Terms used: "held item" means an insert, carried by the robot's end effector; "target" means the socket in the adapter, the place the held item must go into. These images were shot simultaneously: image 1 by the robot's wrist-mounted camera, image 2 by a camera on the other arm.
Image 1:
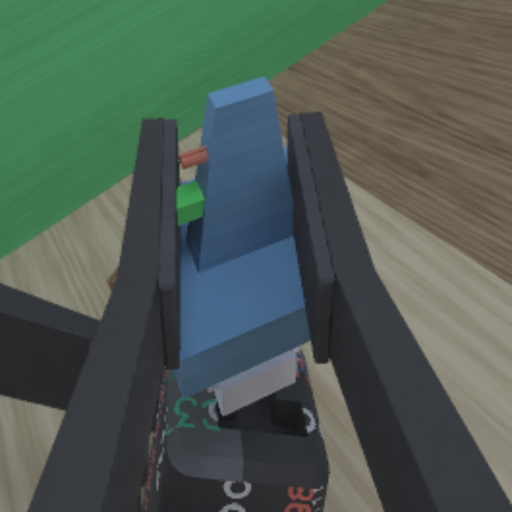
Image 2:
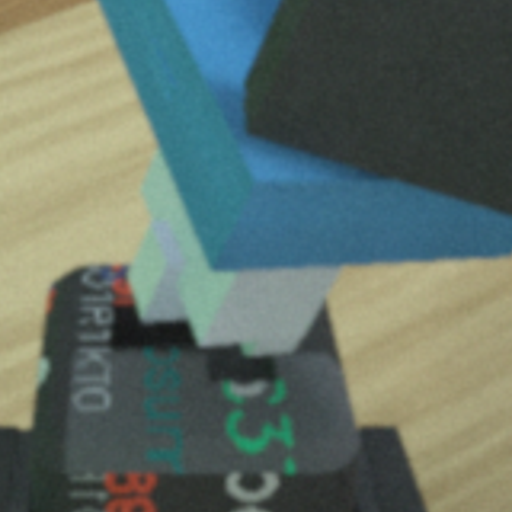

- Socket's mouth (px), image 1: [257, 390]
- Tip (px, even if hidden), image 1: [243, 359]
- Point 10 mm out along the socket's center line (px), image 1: [264, 344]
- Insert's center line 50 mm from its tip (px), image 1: [241, 180]
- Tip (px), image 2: [199, 296]
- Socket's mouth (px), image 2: [189, 324]
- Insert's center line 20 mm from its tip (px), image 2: [265, 161]
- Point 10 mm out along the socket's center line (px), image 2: [190, 248]
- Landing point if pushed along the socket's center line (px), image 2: [198, 350]
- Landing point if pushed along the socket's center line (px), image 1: [238, 391]
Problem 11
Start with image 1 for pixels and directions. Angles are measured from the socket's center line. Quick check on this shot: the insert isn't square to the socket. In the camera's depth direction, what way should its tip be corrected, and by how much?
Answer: Toward the camera, 20°
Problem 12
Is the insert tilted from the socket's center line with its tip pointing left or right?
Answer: Right
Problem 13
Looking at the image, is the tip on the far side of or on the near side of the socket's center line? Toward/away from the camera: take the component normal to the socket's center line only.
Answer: Near side
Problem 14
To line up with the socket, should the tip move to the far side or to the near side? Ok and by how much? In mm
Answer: Far side, 2 mm
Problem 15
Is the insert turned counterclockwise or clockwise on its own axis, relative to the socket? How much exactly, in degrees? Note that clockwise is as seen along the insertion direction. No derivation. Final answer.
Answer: Counterclockwise, 20°
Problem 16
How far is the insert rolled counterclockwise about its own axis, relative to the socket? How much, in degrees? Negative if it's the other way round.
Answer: 20
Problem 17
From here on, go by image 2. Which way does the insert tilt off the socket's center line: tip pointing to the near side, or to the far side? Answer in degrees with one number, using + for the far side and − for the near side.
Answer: 10
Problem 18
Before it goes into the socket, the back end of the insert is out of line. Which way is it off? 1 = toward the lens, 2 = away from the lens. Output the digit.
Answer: 1
